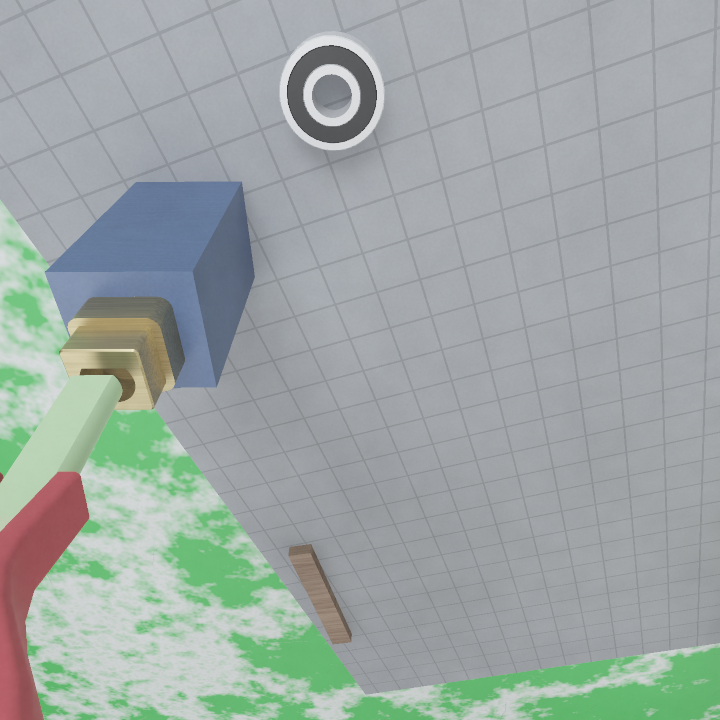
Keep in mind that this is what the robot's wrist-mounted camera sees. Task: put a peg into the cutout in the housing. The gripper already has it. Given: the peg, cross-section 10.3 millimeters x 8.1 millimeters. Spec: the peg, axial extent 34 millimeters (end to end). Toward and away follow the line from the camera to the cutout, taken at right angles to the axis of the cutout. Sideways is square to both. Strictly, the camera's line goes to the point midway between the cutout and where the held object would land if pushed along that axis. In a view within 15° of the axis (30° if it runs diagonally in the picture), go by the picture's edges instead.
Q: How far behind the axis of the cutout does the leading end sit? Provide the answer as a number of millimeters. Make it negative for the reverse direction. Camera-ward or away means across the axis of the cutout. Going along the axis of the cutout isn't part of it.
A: -2

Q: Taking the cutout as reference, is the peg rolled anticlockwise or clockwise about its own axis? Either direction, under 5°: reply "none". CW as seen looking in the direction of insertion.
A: none

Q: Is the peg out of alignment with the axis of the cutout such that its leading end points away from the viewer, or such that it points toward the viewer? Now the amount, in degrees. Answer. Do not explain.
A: 1° toward

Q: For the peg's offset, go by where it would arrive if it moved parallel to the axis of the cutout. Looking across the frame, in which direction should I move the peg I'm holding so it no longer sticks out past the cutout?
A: To the right.

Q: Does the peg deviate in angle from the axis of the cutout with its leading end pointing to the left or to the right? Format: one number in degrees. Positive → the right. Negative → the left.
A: -1

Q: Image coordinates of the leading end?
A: (96, 386)

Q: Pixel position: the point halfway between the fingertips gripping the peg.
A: (36, 489)

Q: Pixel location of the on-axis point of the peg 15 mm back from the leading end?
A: (65, 438)

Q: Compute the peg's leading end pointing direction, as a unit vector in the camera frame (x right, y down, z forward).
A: [0.01, -0.61, 0.79]

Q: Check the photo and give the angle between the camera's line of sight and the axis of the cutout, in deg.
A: 45

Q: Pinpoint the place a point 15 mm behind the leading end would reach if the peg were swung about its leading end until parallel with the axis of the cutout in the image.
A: (64, 437)

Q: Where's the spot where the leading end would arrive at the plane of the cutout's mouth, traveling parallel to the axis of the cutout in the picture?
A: (105, 372)
